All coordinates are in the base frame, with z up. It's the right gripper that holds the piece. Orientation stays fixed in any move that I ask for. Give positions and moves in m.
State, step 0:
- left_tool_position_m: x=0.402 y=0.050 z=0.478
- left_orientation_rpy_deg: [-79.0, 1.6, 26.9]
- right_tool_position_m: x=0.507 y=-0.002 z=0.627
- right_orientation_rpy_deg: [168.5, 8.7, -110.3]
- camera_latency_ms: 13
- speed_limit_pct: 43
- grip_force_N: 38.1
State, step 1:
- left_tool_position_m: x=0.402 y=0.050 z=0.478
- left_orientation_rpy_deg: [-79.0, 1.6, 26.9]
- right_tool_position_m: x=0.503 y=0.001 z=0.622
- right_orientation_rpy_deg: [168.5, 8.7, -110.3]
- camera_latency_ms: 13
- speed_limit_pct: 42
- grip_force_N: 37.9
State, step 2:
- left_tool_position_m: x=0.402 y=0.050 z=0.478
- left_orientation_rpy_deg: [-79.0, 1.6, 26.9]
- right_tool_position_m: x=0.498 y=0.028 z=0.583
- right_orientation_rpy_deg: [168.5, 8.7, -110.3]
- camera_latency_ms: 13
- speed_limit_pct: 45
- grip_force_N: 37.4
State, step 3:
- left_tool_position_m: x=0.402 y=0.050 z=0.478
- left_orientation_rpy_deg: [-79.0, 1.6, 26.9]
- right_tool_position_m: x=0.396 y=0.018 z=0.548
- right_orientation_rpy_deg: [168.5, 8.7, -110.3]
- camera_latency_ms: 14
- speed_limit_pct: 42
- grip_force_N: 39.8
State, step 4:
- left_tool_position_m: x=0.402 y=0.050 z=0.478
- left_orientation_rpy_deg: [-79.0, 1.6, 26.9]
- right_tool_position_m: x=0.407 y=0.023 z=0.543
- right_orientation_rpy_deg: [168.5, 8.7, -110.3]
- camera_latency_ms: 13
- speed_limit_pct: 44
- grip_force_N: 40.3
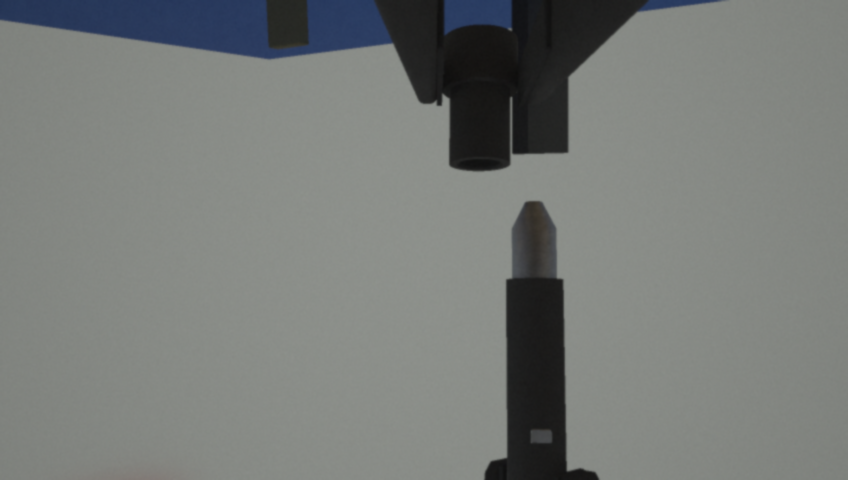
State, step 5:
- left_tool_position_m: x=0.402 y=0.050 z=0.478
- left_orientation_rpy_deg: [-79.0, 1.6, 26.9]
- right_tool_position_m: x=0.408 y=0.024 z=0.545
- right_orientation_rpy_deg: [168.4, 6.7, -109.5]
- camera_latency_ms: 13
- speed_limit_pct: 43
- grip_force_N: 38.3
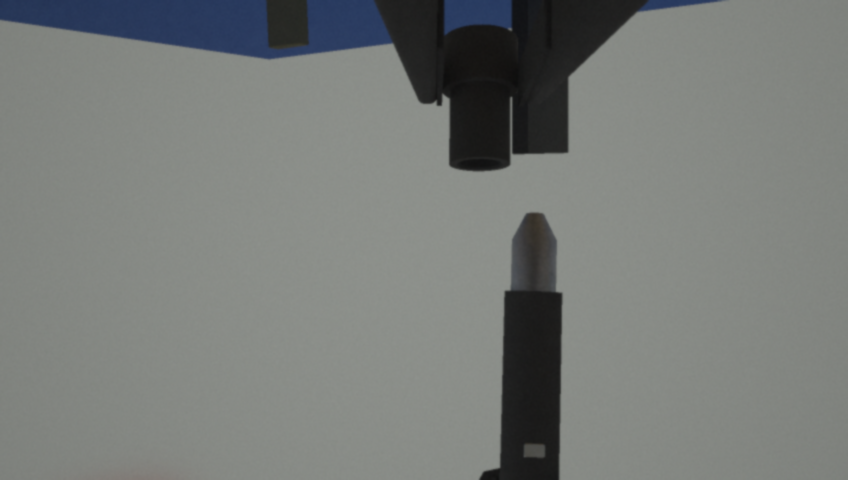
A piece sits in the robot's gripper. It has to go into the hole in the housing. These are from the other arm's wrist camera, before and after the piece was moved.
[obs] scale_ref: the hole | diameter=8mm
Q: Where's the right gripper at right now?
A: x=0.408 y=0.024 z=0.545

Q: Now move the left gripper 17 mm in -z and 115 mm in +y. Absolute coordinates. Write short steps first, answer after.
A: Now at x=0.402 y=0.050 z=0.478
Move by x=0.000 y=0.115 z=-0.017
x: 0.402 + 0.000 = 0.402
y: 0.050 + 0.115 = 0.165
z: 0.478 - 0.017 = 0.461
Answer: x=0.402 y=0.165 z=0.461

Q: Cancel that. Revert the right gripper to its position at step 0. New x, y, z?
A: x=0.507 y=-0.002 z=0.627
